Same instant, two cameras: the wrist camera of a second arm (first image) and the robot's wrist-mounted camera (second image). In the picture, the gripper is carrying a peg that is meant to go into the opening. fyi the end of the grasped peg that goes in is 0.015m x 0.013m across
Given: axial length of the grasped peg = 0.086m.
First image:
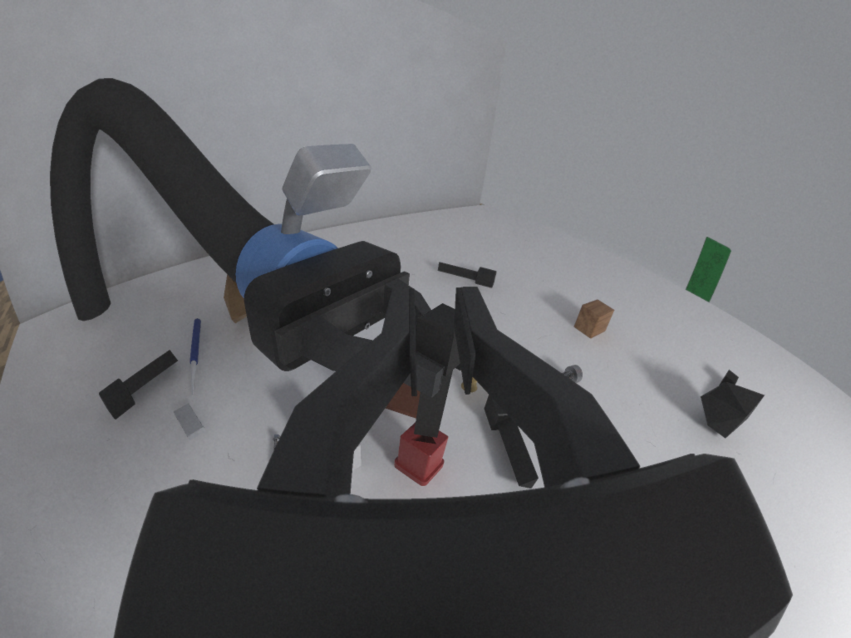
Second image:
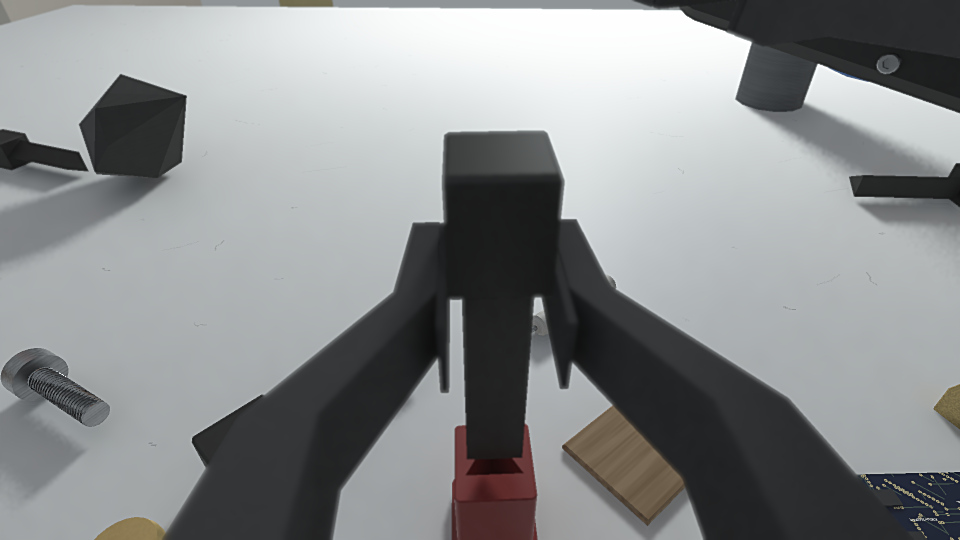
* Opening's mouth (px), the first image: [424, 436]
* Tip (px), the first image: [426, 430]
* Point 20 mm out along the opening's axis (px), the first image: [428, 416]
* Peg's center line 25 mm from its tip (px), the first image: [431, 404]
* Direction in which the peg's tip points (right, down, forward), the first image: [-0.12, 0.84, 0.54]
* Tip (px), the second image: [493, 444]
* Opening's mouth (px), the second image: [493, 459]
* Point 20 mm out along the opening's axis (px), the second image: [493, 414]
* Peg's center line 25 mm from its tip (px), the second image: [494, 383]
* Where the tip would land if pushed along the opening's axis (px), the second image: [493, 458]
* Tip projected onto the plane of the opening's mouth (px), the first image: [424, 436]

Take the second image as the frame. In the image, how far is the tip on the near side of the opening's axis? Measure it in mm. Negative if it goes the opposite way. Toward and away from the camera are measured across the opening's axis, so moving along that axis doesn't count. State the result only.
0

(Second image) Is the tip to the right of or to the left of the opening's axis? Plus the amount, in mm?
0 mm

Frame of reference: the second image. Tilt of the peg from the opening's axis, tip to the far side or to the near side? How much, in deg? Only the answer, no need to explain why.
0°

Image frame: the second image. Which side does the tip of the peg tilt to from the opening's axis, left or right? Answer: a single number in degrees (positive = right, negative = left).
0

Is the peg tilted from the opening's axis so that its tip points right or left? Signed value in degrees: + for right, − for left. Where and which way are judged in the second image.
0

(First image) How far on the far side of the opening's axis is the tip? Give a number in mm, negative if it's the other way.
0
